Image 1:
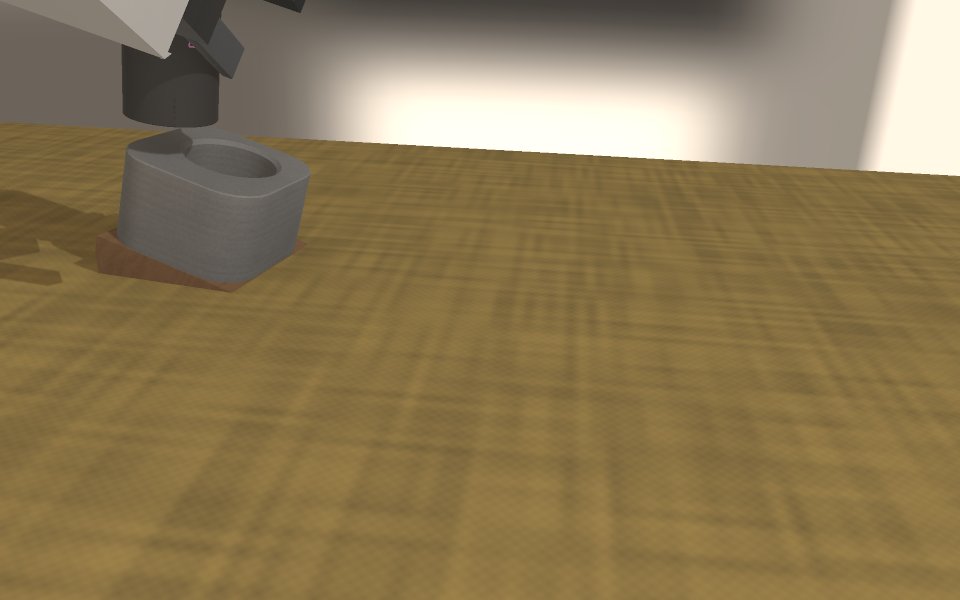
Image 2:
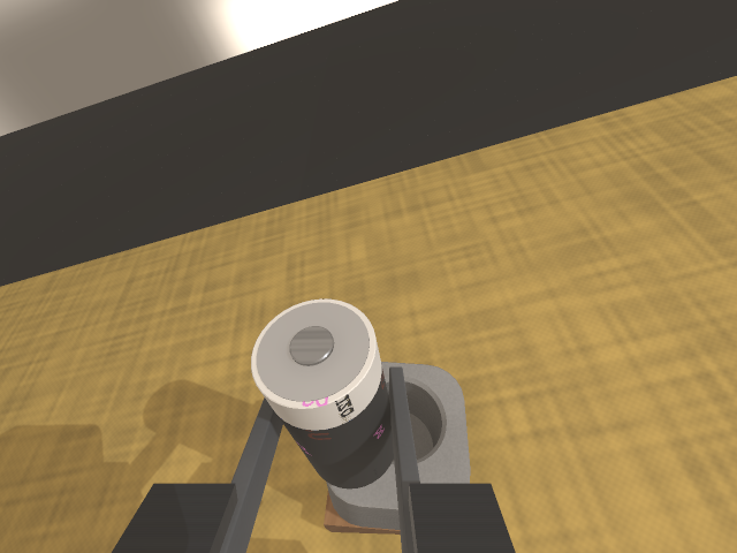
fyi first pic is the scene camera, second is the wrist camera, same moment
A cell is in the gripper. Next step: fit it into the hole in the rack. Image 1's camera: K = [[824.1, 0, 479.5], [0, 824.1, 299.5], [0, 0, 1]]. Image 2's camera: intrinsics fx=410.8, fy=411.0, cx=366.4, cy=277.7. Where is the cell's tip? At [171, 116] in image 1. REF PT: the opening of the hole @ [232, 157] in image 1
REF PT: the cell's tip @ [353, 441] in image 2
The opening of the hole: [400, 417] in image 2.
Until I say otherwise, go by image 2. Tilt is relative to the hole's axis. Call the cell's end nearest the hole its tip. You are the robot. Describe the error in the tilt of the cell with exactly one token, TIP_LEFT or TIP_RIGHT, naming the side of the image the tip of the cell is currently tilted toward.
TIP_RIGHT
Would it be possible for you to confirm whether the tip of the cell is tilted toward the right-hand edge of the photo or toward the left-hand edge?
It is tilted toward the right-hand edge.
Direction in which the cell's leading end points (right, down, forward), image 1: [-0.15, 0.91, 0.40]
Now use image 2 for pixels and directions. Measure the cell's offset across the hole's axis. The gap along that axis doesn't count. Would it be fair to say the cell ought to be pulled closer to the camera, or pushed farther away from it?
pushed
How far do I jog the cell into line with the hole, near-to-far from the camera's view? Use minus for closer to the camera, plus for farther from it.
+12.4 mm
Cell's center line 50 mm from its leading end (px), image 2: [312, 347]
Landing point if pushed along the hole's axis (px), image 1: [167, 149]
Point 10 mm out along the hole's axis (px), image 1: [237, 126]
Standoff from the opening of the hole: 10.1 mm
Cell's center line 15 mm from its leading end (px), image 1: [171, 64]
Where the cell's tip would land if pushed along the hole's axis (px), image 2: [353, 453]
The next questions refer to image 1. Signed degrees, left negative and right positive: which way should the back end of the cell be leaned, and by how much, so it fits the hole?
+7°
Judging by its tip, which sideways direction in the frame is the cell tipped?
Right
